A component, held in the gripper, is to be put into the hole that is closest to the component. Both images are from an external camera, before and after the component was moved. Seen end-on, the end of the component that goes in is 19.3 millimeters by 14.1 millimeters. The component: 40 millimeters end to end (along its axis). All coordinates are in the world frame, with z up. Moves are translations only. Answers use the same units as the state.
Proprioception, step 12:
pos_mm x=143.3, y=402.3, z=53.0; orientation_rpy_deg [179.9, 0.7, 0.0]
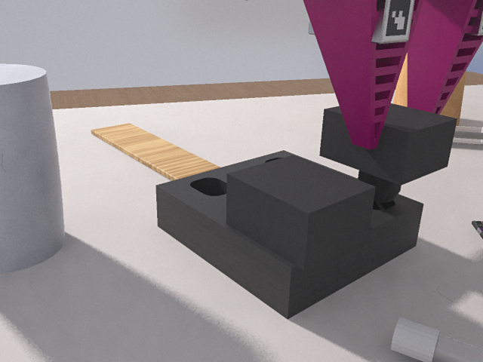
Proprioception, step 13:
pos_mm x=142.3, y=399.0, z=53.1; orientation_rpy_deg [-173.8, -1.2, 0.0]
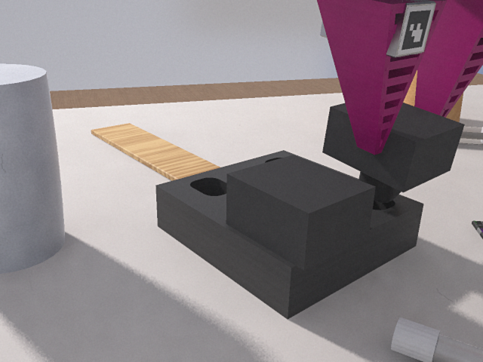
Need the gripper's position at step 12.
x=143.3, y=402.3, z=53.0
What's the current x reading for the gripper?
142.3 mm
